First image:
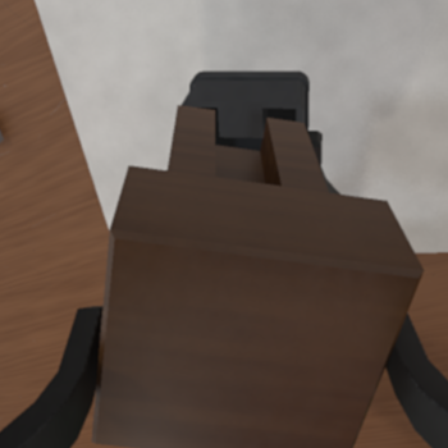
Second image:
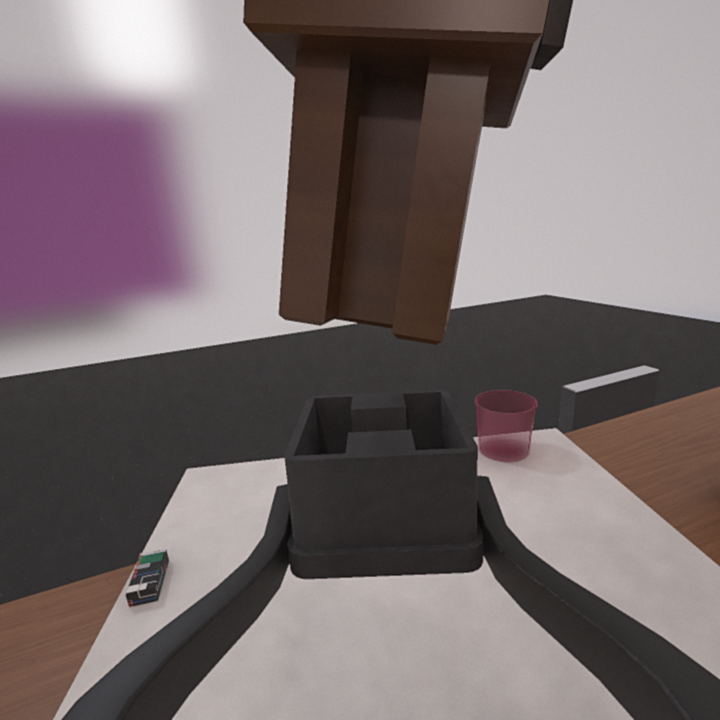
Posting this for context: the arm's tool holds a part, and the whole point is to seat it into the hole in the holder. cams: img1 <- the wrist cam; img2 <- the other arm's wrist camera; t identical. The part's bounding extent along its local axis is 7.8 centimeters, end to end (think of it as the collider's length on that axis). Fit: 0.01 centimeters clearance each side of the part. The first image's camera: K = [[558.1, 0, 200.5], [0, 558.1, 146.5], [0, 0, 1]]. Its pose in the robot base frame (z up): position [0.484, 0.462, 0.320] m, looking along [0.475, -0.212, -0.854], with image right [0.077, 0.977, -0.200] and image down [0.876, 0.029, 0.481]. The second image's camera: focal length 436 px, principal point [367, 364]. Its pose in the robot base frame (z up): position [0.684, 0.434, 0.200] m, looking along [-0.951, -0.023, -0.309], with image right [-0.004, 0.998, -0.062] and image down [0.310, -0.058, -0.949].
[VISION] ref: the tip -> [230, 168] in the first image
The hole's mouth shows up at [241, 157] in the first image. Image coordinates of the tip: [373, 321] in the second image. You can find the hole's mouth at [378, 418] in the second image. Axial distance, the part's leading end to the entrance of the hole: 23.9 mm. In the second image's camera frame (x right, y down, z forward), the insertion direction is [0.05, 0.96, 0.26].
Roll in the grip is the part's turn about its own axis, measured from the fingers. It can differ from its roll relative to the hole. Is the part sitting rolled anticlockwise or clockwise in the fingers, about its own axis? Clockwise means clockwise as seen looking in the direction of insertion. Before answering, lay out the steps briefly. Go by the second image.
Across its tip, its midline runs from [310, 311] to [440, 331]
Square in the fingers, that would run from [307, 313] to [440, 329]
So it's rolled about 12° clockwise
Answer: clockwise

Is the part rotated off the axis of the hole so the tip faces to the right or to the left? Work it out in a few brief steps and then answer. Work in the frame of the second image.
Tip at [373, 321]
50 mm back along its center line: [401, 108]
If it were straight, that would be at [363, 107]
The difference has a component of 37.8 px to the right
At about 4.33 px/mm, that's 37.8 / 4.33 = 8.7 mm
Its tail end leans asin(8.7 / 50) = 10° that way, so its tip points to the left
Answer: left

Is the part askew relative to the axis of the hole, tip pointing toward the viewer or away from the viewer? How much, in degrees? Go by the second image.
0 degrees

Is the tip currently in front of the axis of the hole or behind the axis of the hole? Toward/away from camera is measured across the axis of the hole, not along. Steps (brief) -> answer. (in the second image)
The second image: tip at [373, 321], hole at [378, 418]
The first image: tip at [230, 168], hole at [241, 157]
Let g be the gap along the axis, d the offset away from the second image's camera, and s the offset to the right in the second image
s ≈ 0.0 mm
In the second image it looks 25.3 mm out along the axis: 0.93 g + 0.38 d = 25.3
In the first image it looks 4.0 mm out along the axis: 0.47 g - 0.85 d - 0.25 s = 4.0
Solving: g = 23.8 mm, d = 8.4 mm
Answer: behind

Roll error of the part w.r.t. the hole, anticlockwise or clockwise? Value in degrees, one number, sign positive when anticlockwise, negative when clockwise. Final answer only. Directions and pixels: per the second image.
-12

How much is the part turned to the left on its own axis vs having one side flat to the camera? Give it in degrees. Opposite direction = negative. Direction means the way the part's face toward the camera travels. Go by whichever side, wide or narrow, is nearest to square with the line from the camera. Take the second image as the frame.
10
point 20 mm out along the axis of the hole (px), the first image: [233, 185]
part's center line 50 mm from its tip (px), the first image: [236, 271]
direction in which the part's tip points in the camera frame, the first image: [0.02, -0.44, 0.90]
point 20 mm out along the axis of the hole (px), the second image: [375, 342]
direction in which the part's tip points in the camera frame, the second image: [-0.12, 0.96, 0.26]
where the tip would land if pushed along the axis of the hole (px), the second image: [378, 407]
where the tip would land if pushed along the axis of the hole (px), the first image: [240, 135]
